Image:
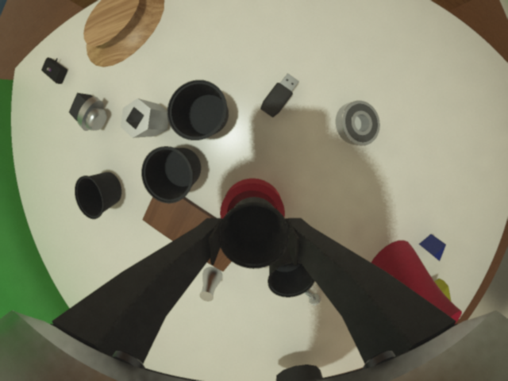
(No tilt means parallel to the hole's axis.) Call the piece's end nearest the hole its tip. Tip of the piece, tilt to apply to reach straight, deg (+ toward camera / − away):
7°
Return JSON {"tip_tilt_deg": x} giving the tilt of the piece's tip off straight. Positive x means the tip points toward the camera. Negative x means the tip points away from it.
{"tip_tilt_deg": -7}
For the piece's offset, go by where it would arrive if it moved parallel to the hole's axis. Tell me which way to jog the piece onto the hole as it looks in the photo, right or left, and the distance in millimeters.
Left, 1 millimeter
